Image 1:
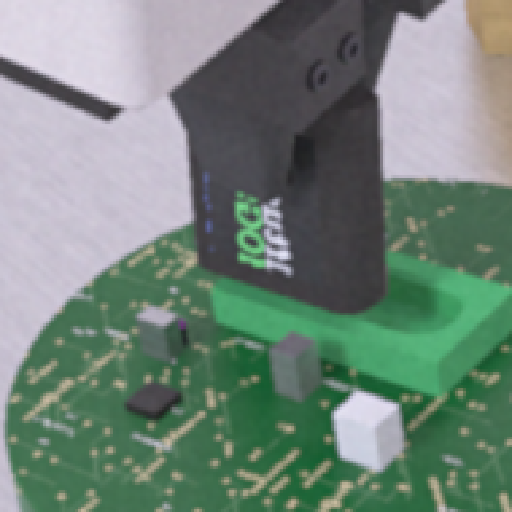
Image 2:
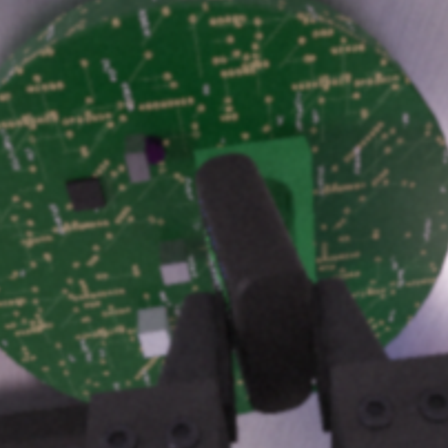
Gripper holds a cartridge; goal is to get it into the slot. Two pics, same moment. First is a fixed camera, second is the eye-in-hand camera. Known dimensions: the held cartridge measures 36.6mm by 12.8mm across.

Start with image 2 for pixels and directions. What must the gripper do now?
Swing the cartridge's back end 6° to the left, pivoting on its leading end. Move the cartridge 5.4 mm to the right and 10.5 mm away from the viewer. Then slide it straight in.
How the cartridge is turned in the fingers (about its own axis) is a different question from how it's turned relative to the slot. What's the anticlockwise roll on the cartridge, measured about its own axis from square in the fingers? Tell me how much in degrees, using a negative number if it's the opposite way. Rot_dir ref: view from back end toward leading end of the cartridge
0
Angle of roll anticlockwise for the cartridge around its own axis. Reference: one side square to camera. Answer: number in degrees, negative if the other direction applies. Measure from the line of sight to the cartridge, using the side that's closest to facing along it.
-10
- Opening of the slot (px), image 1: (361, 288)
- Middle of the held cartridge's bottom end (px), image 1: (291, 278)
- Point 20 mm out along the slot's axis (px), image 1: (348, 189)
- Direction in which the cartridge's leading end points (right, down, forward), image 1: [0.02, 0.89, 0.45]
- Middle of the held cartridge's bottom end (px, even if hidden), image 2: (233, 227)
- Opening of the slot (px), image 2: (263, 252)
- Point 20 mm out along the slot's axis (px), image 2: (278, 312)
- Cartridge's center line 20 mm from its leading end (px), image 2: (255, 287)
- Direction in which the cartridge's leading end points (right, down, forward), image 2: [-0.27, -0.66, 0.70]
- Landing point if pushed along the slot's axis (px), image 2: (231, 220)
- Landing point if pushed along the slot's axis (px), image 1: (293, 291)
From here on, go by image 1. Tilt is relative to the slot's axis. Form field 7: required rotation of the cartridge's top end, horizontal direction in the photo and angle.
Left, 4°
